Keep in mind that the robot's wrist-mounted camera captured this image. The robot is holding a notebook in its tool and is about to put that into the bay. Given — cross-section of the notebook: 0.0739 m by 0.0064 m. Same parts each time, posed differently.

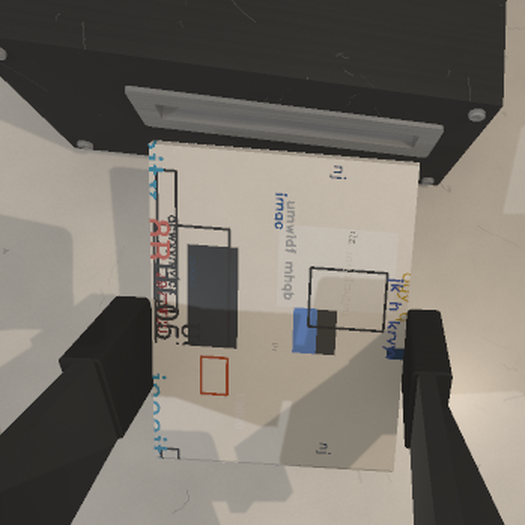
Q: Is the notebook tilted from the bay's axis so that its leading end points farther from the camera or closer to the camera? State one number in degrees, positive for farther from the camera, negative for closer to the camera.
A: -15

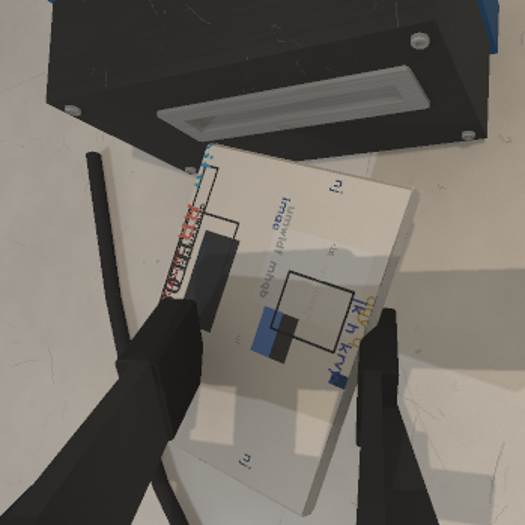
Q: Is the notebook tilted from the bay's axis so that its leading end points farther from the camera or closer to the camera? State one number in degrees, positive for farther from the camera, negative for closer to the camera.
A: -8

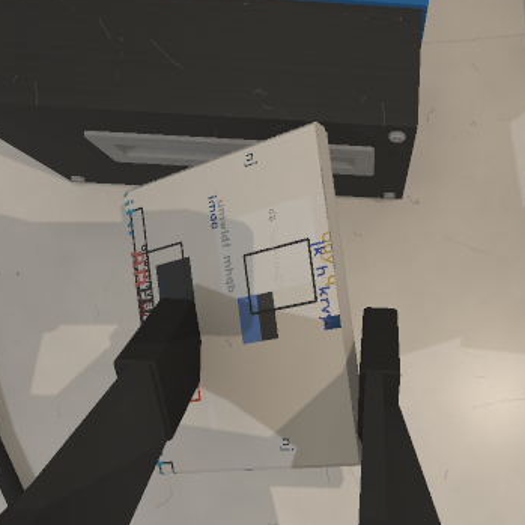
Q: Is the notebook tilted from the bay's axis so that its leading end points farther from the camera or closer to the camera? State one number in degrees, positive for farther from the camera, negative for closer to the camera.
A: 3
